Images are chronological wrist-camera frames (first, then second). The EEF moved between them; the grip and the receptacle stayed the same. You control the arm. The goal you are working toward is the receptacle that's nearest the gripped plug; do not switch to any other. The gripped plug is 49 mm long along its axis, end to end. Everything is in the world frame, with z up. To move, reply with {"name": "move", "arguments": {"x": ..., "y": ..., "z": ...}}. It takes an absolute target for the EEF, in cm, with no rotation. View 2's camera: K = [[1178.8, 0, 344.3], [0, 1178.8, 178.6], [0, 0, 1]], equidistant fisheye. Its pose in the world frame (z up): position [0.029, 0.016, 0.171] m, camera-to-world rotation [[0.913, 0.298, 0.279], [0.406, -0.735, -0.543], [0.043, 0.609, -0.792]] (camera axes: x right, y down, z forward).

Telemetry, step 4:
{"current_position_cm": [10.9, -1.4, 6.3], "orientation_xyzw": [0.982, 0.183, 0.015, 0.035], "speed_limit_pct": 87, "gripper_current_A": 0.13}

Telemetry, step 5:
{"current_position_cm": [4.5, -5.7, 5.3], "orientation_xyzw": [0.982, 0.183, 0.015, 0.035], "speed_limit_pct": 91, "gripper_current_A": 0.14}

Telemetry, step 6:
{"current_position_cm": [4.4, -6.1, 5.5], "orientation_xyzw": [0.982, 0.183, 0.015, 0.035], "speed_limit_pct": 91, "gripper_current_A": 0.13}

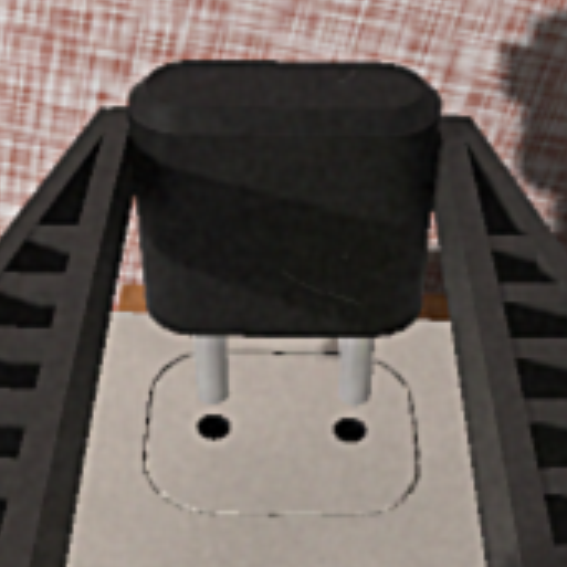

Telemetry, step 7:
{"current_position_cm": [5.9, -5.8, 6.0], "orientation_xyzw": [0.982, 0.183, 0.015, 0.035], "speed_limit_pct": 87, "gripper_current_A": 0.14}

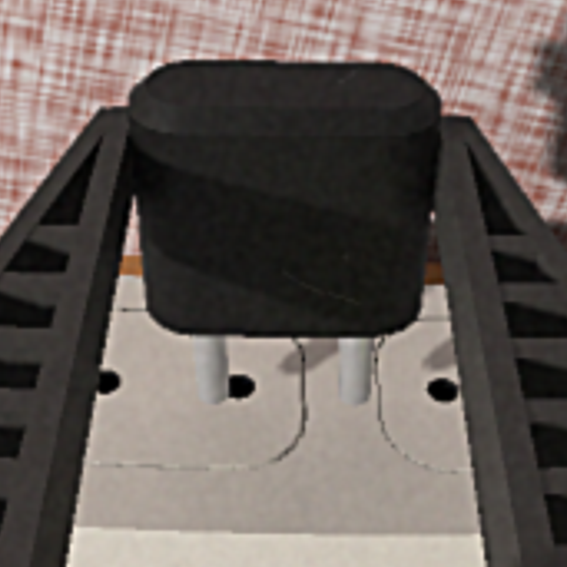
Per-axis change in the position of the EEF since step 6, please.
[1.5, 0.3, 0.5]
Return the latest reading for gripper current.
0.14 A
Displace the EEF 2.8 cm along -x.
{"name": "move", "arguments": {"x": 3.1, "y": -5.8, "z": 6.0}}
